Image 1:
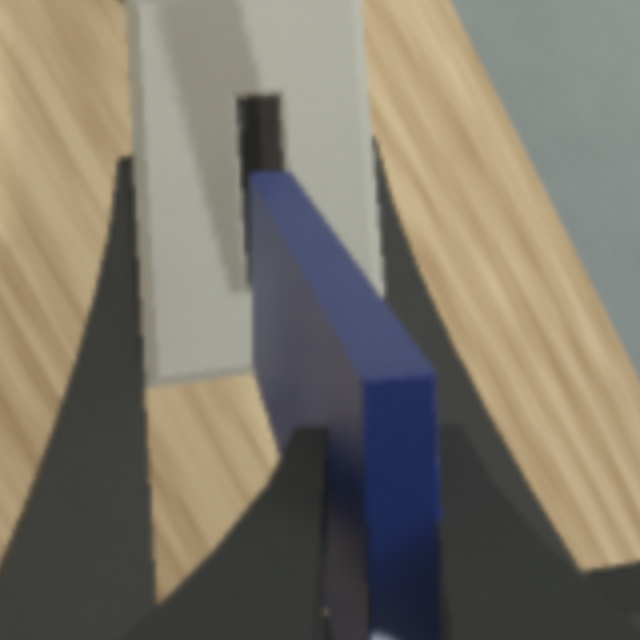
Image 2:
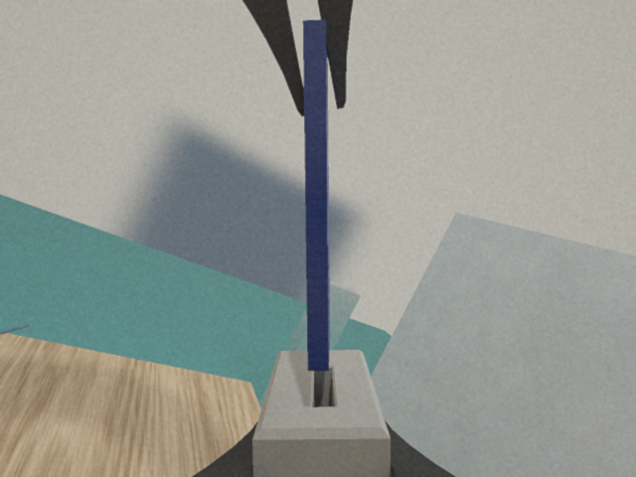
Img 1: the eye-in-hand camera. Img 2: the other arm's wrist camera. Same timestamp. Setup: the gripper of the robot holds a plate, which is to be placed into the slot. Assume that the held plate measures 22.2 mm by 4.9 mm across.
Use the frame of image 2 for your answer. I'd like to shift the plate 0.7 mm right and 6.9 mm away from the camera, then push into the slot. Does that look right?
Not yet. Turn the plate 2.6° counterclockwise, as seen from its tail end. Then make that move, and push it straight in.
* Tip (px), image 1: (271, 270)
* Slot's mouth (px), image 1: (263, 190)
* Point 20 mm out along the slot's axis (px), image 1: (282, 222)
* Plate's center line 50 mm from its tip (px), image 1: (337, 415)
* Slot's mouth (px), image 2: (323, 383)
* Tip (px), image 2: (320, 352)
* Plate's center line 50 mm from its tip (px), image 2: (318, 158)
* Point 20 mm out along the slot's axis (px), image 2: (322, 314)
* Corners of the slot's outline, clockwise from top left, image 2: (313, 366), (331, 365), (335, 405), (312, 405)
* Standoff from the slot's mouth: 11.9 mm
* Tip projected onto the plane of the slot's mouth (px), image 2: (320, 396)
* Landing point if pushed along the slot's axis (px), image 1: (261, 247)
